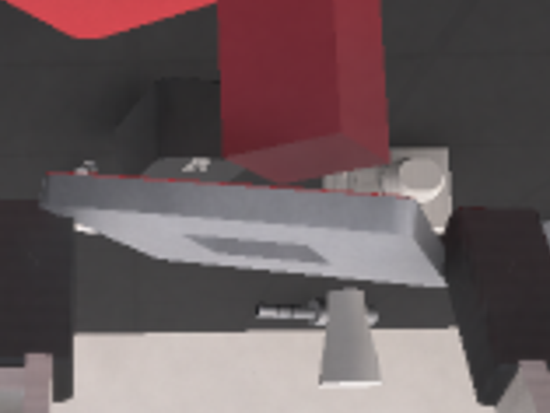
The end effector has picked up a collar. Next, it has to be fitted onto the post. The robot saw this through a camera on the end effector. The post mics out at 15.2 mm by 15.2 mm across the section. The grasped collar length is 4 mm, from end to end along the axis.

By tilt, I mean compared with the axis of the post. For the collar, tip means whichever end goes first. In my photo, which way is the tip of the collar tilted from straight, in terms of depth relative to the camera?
Toward the camera
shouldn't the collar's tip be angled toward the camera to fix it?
no
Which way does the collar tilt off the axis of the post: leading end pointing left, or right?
Right
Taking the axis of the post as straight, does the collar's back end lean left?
Yes
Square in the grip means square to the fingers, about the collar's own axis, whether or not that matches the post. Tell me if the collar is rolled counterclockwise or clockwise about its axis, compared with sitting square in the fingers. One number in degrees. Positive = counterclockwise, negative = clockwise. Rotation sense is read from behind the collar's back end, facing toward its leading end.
25
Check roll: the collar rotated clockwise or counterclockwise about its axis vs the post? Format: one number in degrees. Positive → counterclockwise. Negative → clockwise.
-13
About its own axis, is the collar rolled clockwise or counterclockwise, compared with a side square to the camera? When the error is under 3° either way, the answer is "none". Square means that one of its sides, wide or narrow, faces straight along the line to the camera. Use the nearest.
Counterclockwise
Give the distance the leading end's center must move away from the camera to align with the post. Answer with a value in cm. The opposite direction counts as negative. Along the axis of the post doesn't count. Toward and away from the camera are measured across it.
-0.44
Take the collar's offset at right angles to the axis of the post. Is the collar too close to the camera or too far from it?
Too far
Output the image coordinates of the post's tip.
(307, 160)
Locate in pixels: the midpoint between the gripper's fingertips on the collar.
(260, 224)
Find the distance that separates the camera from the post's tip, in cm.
13.1 cm
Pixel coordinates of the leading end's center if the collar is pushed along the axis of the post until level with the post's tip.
(260, 173)
